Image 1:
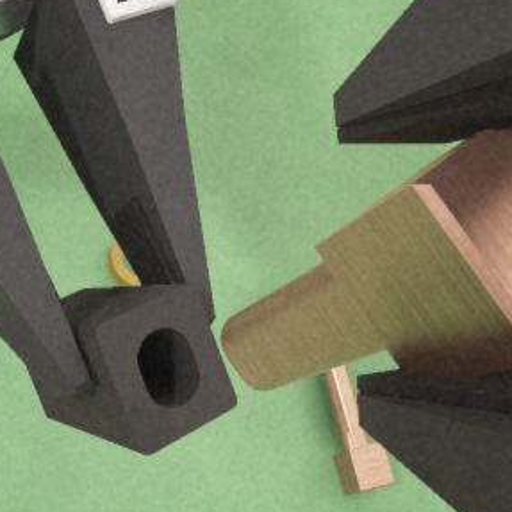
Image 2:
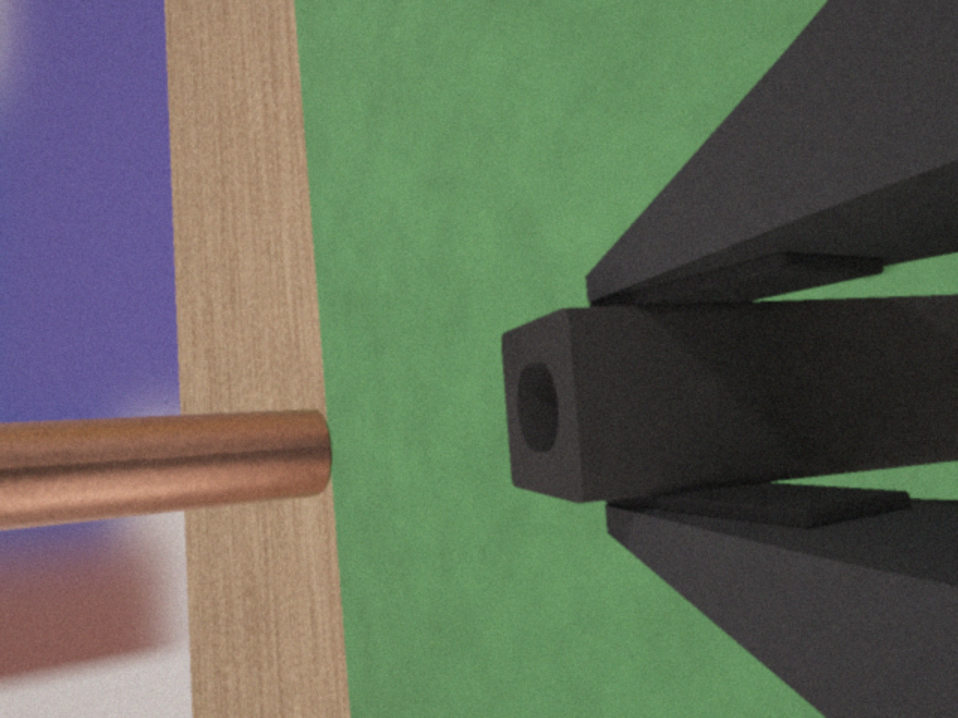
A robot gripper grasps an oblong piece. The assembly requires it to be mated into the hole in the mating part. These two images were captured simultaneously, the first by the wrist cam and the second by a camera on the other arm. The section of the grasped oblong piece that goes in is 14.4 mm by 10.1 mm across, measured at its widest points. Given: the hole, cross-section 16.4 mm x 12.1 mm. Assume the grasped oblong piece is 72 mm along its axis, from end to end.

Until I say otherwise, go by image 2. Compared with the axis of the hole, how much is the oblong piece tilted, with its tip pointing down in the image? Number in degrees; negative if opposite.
1
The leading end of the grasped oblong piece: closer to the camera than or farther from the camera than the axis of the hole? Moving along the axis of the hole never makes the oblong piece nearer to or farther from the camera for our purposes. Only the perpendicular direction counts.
Closer
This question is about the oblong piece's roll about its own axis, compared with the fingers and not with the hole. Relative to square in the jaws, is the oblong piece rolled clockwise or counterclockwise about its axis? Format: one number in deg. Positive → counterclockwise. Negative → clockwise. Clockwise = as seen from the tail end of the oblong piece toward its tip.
28
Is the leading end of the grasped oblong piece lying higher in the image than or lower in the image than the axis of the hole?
Lower
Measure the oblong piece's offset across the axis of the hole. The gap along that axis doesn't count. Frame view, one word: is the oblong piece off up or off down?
down
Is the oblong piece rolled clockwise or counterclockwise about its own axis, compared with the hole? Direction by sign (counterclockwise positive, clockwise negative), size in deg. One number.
9
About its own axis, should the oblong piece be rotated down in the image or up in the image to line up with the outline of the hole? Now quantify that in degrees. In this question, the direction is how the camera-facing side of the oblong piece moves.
9 degrees down
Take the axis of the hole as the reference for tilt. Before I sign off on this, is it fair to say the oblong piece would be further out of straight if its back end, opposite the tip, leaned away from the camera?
No
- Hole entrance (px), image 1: (169, 368)
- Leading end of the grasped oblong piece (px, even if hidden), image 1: (254, 351)
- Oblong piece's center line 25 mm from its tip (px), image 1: (321, 320)
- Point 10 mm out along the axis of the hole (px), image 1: (191, 371)
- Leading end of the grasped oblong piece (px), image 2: (313, 453)
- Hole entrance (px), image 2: (536, 407)
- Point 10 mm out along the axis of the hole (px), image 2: (465, 412)
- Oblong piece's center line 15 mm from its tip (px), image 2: (180, 463)
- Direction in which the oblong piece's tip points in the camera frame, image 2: [0.86, -0.01, 0.50]
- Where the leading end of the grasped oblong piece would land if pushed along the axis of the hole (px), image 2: (547, 434)
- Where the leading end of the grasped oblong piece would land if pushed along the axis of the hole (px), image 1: (177, 344)
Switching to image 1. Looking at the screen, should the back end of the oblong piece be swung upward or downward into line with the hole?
downward
